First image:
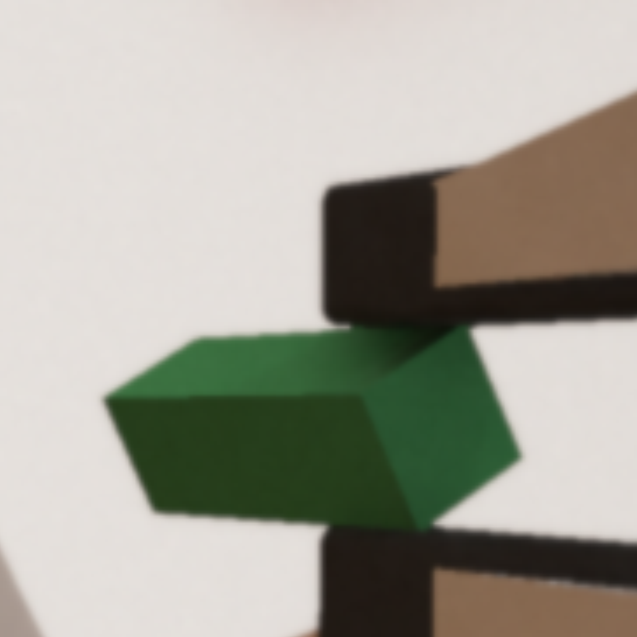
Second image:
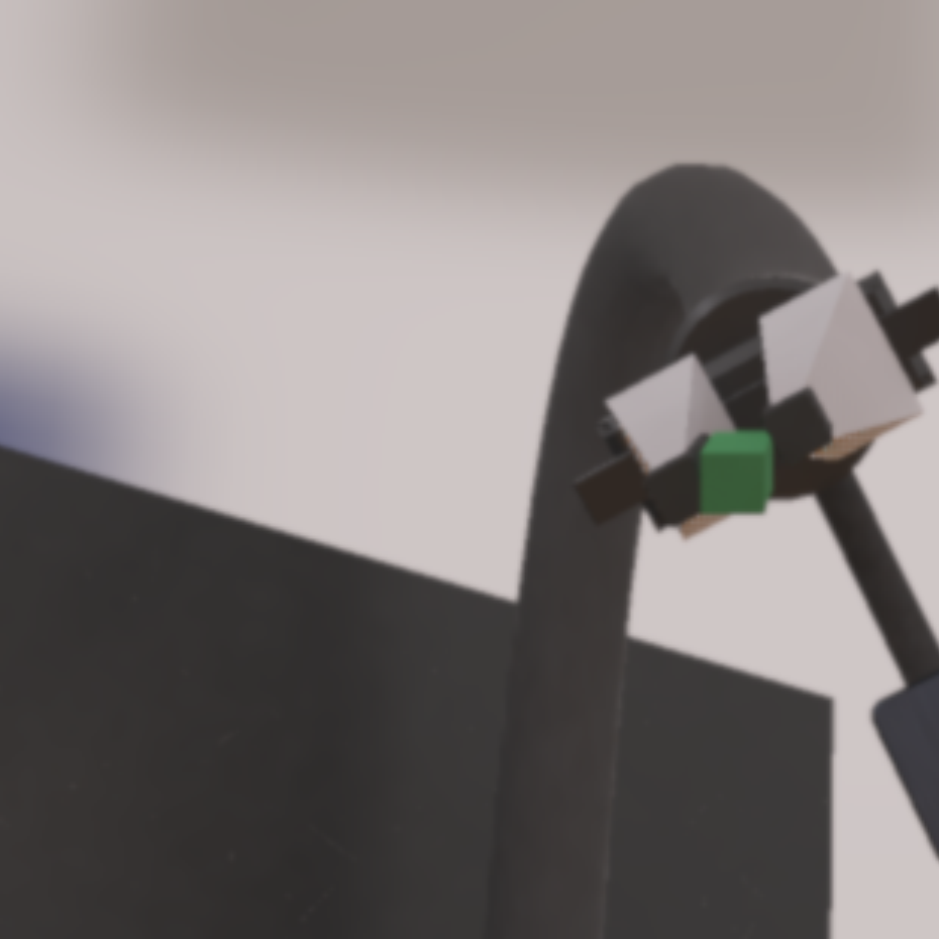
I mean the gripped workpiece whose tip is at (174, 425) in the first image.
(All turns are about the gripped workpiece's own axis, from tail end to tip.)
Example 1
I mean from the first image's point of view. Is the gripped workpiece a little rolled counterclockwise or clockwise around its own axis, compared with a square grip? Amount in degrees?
29° counterclockwise

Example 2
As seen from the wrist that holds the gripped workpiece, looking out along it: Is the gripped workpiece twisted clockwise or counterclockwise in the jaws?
counterclockwise
